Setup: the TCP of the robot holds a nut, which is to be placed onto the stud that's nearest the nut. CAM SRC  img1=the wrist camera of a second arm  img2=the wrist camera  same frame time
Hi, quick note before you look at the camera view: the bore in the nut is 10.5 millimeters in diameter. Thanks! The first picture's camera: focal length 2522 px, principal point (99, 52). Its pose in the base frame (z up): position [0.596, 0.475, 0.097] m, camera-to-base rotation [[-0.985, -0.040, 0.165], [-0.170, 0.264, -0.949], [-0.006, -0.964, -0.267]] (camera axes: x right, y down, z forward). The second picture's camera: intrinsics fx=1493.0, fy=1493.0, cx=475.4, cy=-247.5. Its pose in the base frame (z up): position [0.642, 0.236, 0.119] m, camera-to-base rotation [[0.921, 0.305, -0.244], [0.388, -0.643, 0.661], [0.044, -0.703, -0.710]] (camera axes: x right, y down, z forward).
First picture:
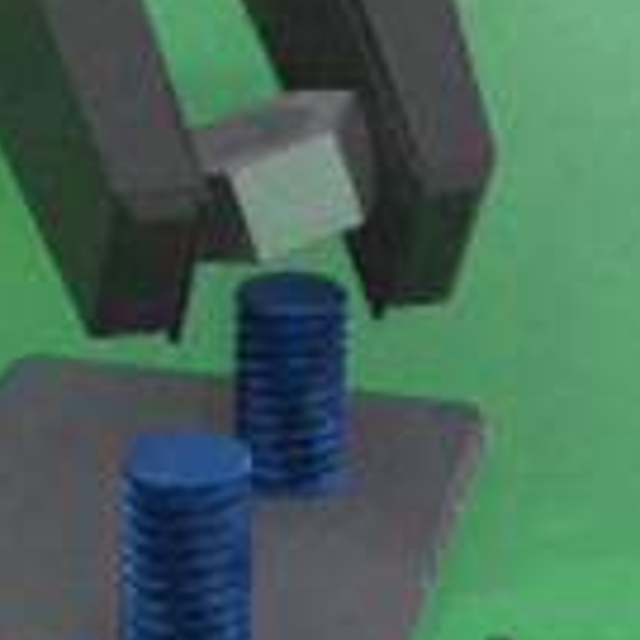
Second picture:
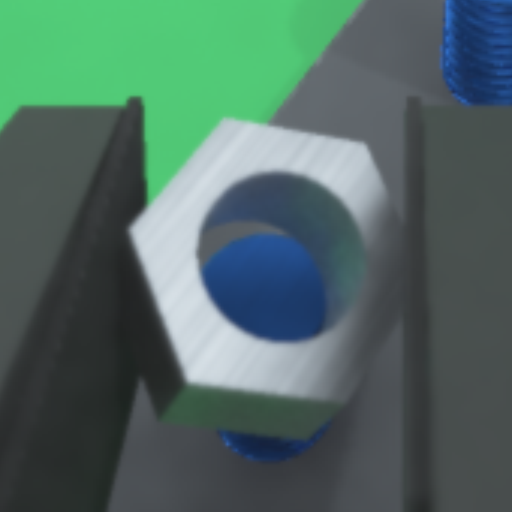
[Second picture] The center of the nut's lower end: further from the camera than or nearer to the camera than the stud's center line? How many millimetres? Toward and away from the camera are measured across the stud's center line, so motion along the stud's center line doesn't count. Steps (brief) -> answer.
The second picture: bottom at (247, 301), stud at (261, 297)
The first picture: bottom at (286, 222), stud at (291, 289)
Let g be the gap along the axis, d the offset away from the second picture's camera, and s the offset to the right in the second picture
s ≈ -0.9 mm
In the second picture it looks -0.1 mm out along the axis: 0.42 g + 0.91 d + 0.01 s = -0.1
In the first picture it looks 5.7 mm out along the axis: 0.93 g - 0.3 d - 0.18 s = 5.7
Solving: g = 5.2 mm, d = -2.5 mm
=> Nearer, 2.5 mm

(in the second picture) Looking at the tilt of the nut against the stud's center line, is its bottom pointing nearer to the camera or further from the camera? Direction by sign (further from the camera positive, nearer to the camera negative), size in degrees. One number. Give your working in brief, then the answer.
Bottom at (247, 301)
10 mm back along its center line: (289, 245)
If it were straight, that would be at (236, 226)
The difference has a component of 23.8 px nearer to the camera
At about 15.57 px/mm, that's 23.8 / 15.57 = 1.5 mm
Its upper end leans asin(1.5 / 10) = 9° that way, so its bottom points further from the camera
=> 9

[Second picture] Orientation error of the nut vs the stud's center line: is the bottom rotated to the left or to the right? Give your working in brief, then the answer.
Bottom at (247, 301)
10 mm back along its center line: (289, 245)
If it were straight, that would be at (236, 226)
The difference has a component of 49.4 px to the right
At about 17.1 px/mm, that's 49.4 / 17.1 = 2.9 mm
Its upper end leans asin(2.9 / 10) = 17° that way, so its bottom points to the left
=> Left

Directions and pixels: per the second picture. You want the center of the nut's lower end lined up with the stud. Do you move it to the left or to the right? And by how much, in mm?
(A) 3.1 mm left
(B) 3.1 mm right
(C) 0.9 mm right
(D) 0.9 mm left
C
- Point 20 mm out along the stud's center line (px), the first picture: (294, 61)
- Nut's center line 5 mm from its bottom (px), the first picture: (268, 169)
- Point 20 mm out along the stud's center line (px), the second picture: (241, 145)
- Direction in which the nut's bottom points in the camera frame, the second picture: [-0.36, 0.60, 0.72]
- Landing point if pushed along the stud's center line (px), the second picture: (252, 335)
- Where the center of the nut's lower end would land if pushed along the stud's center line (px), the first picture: (285, 278)
